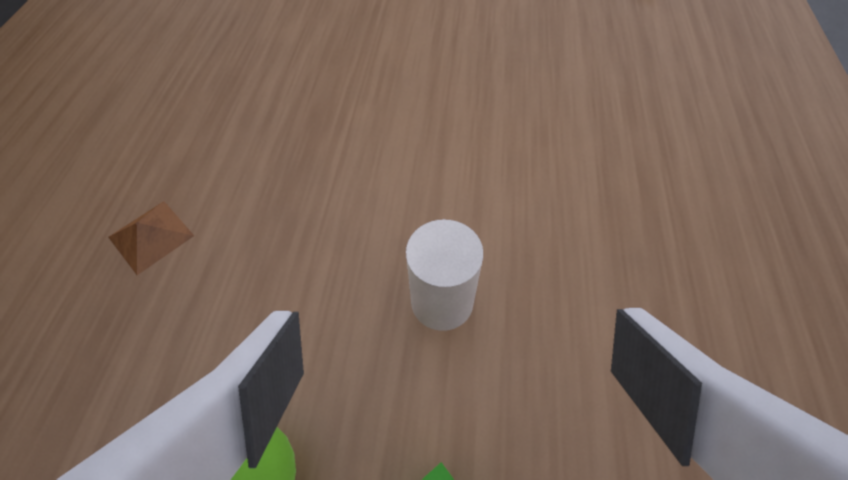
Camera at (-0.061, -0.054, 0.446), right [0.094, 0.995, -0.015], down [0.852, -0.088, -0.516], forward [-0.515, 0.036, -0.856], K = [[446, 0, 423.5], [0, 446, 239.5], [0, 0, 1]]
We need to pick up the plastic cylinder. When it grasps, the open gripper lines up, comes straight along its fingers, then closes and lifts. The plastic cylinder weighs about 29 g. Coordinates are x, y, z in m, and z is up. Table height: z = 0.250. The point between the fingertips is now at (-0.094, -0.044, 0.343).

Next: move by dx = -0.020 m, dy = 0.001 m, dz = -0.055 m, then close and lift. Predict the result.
The fingers miss it, and close on air.

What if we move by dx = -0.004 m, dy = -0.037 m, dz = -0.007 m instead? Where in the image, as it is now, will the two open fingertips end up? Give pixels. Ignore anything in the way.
(164, 349) and (454, 347)

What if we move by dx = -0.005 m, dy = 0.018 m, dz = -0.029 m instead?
(385, 352) and (632, 350)

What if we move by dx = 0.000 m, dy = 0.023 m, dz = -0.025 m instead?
(404, 362) and (662, 360)

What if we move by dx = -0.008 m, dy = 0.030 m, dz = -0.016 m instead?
(425, 323) and (691, 320)

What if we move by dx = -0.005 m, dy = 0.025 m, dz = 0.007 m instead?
(401, 301) and (720, 298)

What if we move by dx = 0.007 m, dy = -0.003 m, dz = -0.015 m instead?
(304, 390) and (590, 388)

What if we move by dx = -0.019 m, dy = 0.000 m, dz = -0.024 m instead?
(324, 308) and (566, 306)
